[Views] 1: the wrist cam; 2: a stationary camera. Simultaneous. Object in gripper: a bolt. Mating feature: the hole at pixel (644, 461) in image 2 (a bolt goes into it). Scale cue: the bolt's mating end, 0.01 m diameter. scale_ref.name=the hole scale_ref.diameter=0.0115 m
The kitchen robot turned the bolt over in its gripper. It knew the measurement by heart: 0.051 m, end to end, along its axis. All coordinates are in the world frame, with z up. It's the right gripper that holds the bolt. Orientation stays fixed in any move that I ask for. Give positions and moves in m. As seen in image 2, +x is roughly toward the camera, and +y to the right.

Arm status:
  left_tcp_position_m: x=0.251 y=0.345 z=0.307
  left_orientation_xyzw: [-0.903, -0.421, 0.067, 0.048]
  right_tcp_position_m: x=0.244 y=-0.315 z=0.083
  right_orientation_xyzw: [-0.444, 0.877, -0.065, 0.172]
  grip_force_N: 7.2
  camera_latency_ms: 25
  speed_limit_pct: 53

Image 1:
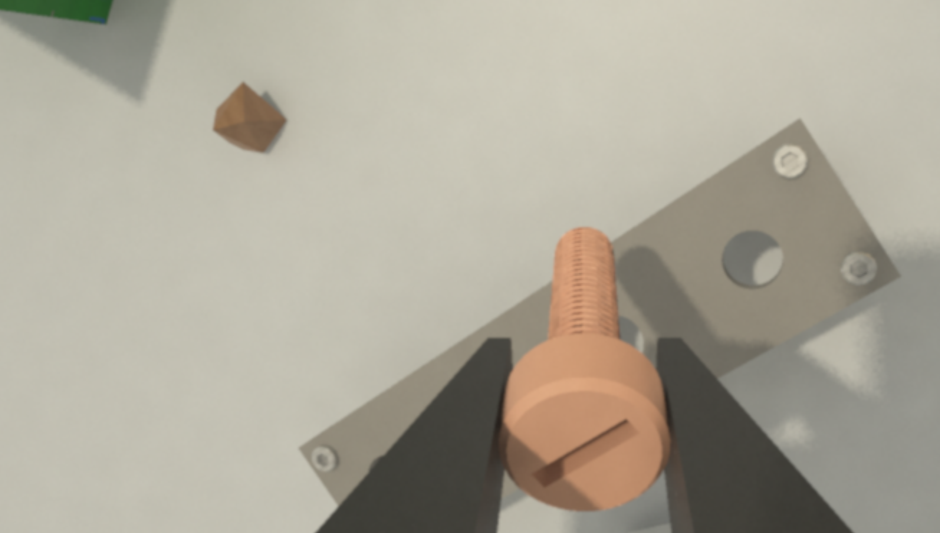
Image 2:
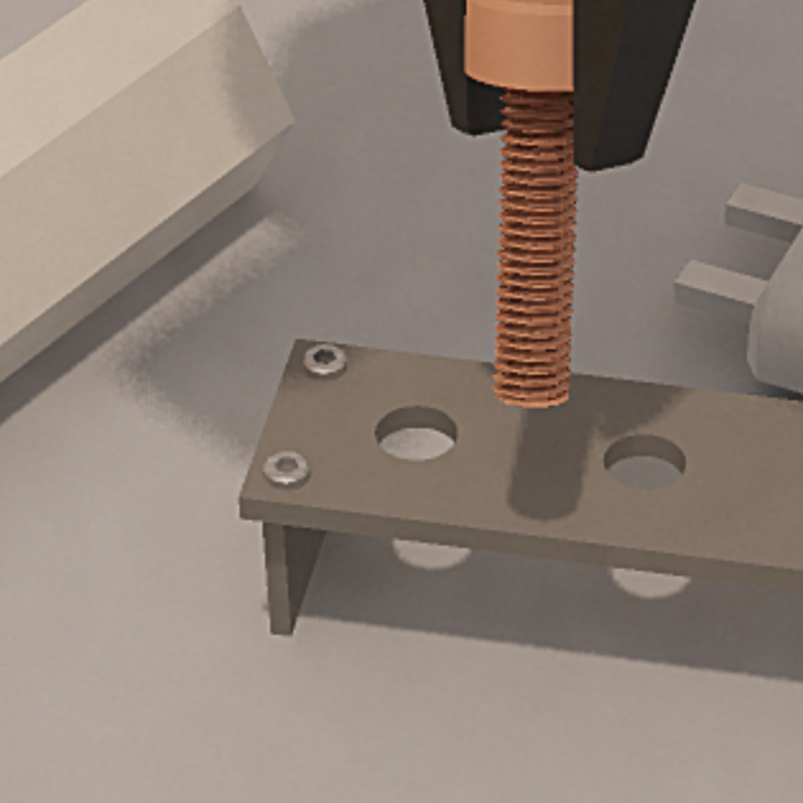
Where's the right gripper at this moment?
x=0.244 y=-0.315 z=0.083

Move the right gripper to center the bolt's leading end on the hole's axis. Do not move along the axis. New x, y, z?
x=0.225 y=-0.302 z=0.083
